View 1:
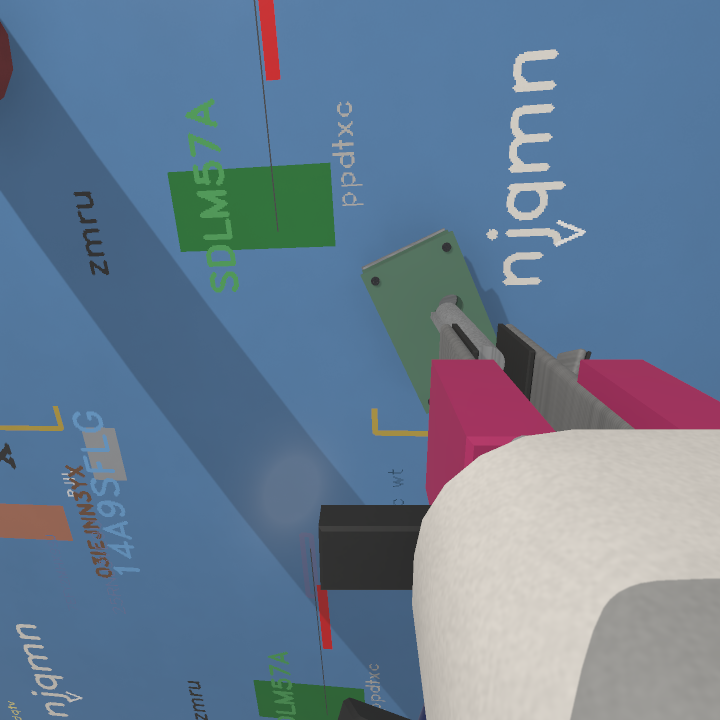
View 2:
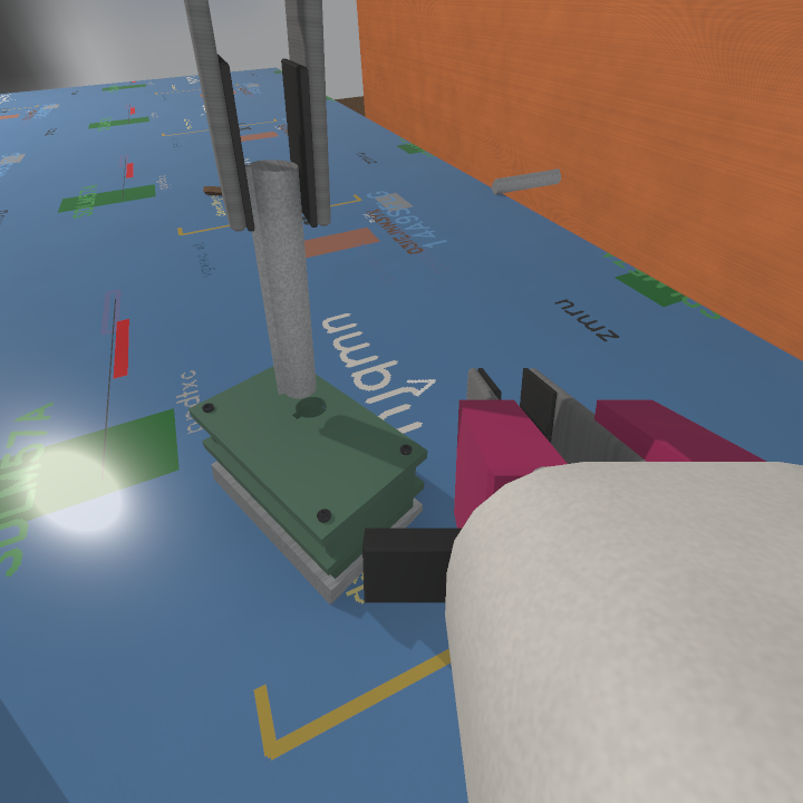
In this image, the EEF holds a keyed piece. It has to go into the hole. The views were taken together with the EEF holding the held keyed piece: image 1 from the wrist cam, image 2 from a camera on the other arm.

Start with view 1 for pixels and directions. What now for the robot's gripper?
Swing the keyed piece's back end 2° left, pivoting on its tip. Roll it 26° counterclockwise, as seen from its back end. Move the keyed piece 3.2 mm right and 1.6 mm up in the image. Then push it straight in.
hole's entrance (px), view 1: (451, 306)
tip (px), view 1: (447, 315)
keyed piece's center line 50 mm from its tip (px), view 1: (470, 344)
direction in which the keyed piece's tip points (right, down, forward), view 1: [0.00, -0.31, 0.95]
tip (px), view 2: (300, 388)
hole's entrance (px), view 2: (311, 407)
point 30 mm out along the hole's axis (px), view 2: (301, 343)
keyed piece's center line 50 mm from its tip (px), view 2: (284, 256)
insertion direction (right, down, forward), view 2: [-0.03, 0.75, 0.66]
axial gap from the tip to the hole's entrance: 12.0 mm
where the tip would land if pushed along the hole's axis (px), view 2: (304, 411)
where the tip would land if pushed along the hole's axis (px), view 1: (444, 310)
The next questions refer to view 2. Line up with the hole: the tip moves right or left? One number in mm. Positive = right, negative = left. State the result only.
+3.0
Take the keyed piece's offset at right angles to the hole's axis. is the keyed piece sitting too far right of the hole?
no
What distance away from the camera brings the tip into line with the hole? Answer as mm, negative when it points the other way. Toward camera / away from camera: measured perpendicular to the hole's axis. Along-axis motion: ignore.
+2.0
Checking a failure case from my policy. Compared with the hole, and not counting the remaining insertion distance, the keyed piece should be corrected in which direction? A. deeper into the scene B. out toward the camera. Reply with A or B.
A
